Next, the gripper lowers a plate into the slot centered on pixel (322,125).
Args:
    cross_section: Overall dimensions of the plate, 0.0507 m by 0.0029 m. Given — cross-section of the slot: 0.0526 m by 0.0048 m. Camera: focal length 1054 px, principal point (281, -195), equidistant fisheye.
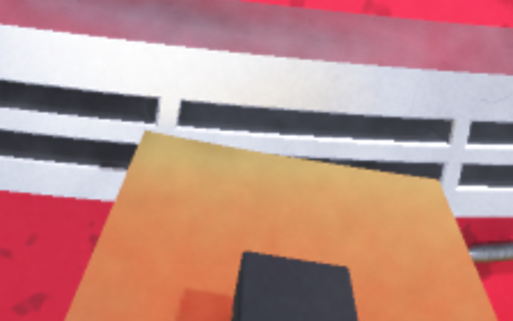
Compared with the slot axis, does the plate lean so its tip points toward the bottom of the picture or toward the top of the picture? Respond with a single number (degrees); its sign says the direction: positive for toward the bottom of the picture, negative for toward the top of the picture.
2

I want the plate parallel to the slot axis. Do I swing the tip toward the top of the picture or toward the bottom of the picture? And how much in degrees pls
up, 2°

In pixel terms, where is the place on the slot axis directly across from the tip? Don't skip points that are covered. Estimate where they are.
(341, 144)

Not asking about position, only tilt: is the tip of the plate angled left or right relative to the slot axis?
right

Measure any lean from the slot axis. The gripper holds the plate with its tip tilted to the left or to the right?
The tip is tilted to the right.

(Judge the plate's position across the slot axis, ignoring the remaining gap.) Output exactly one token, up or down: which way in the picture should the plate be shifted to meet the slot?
up

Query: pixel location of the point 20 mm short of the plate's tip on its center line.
(292, 208)

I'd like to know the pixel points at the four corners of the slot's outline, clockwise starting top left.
(181, 101), (454, 120), (449, 144), (177, 127)

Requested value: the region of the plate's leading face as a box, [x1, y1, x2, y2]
[142, 129, 438, 194]

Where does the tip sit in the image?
(291, 164)

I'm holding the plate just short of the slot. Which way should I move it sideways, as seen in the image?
Right.

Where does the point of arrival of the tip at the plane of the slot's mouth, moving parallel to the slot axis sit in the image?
(274, 144)
